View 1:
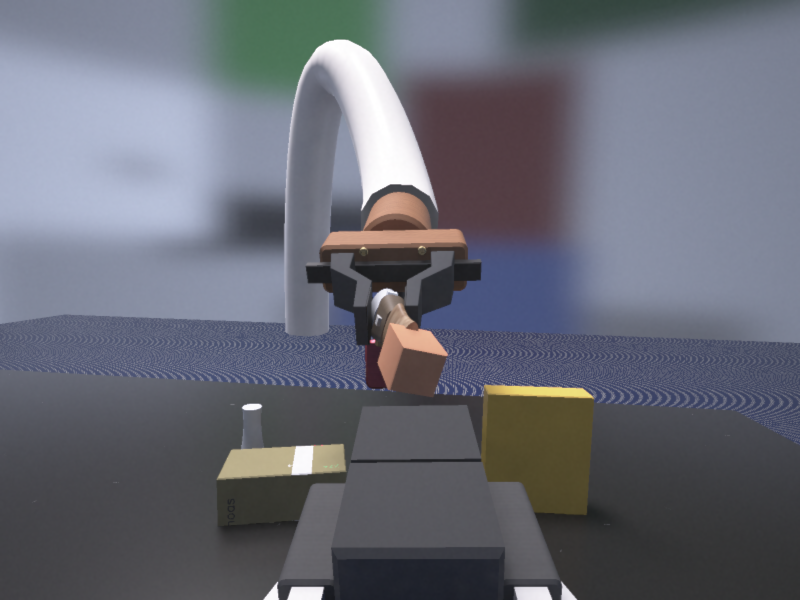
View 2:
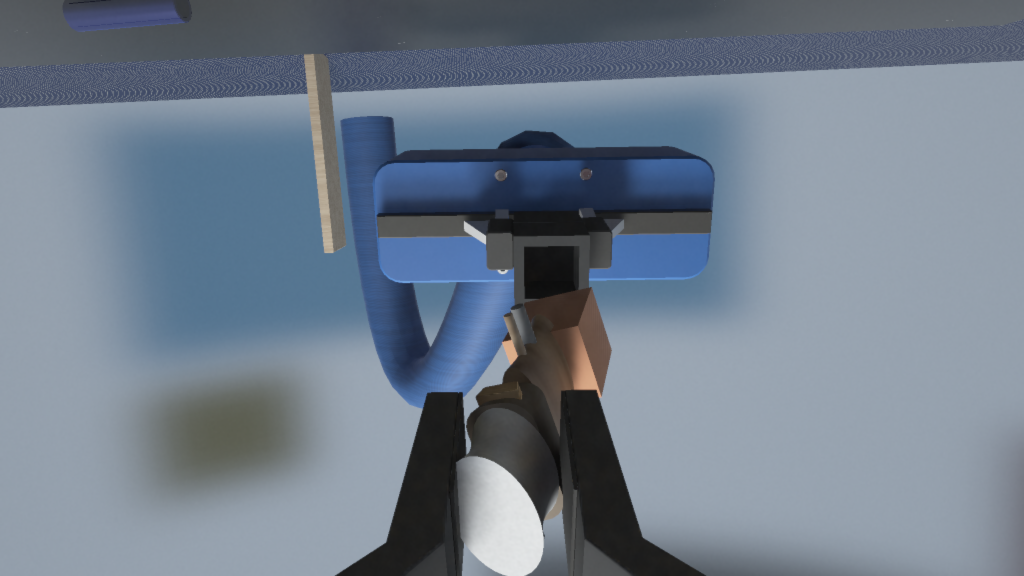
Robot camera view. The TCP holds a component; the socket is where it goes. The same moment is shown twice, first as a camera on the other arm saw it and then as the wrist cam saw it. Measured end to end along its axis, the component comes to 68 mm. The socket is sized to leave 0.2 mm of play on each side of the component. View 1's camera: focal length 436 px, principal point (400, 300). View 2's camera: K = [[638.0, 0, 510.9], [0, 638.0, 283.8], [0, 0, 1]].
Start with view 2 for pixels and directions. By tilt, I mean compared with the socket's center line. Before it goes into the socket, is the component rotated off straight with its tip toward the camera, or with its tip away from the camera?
It's rotated with its tip toward the camera.

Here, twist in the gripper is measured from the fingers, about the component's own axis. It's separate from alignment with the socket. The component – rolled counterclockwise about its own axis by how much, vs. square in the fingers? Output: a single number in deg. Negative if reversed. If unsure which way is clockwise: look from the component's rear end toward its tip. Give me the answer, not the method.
19

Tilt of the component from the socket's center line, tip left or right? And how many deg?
Right, 14 deg

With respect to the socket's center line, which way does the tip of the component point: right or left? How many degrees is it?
Right, 14 deg

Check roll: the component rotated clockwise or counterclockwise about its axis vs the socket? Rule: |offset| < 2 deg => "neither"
Counterclockwise

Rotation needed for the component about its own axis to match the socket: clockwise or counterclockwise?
Clockwise

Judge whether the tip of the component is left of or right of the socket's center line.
Right
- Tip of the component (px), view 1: (418, 373)
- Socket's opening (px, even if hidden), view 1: (415, 452)
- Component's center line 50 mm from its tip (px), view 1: (390, 322)
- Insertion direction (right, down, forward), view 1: [-0.02, 0.24, -0.97]
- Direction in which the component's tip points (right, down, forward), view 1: [0.22, 0.30, -0.93]
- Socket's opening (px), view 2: (551, 272)
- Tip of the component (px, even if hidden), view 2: (568, 324)
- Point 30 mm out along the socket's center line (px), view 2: (557, 303)
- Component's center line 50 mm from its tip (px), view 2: (522, 446)
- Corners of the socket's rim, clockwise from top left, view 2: (523, 246), (579, 245), (578, 298), (524, 299)
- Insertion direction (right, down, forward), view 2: [0.01, -0.30, 0.96]
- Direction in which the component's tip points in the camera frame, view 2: [0.24, -0.36, 0.90]
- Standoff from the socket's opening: 48.3 mm
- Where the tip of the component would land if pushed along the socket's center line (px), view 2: (556, 270)
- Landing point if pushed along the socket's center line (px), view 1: (422, 455)
